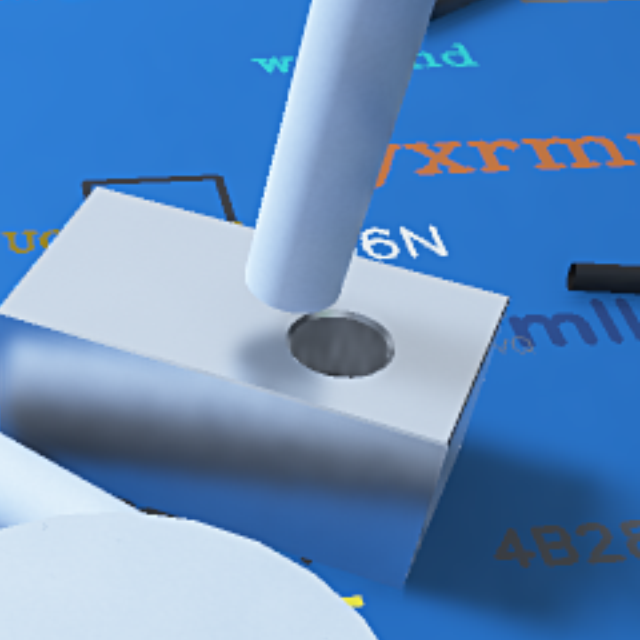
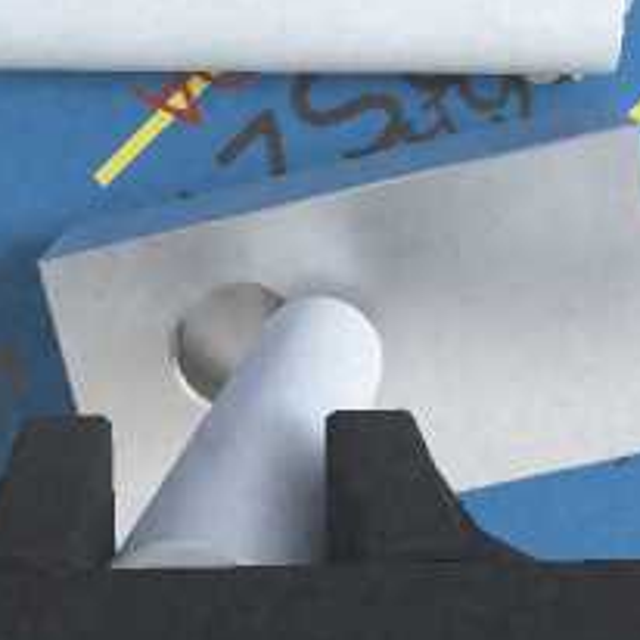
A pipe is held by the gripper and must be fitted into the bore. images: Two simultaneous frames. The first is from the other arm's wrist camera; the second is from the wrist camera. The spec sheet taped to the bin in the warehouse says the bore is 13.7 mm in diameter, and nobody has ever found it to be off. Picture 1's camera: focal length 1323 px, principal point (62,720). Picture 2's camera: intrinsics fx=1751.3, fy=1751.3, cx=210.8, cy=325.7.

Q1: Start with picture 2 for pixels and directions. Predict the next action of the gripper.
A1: Swing the pipe's tail end 6 degrees right, pivoting on its tip. Move the pipe 8.7 mm left. Then guide it straight in.
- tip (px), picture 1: (292,281)
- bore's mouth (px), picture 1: (340,343)
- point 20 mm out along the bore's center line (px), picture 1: (369,211)
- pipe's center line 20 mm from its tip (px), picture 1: (330,148)
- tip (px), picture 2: (318,359)
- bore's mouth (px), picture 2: (238,349)
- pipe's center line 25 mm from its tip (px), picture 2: (290,420)
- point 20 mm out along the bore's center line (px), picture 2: (227,394)
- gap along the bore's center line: 6.3 mm
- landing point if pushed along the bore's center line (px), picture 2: (318,346)
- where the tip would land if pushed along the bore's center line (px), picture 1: (285,319)
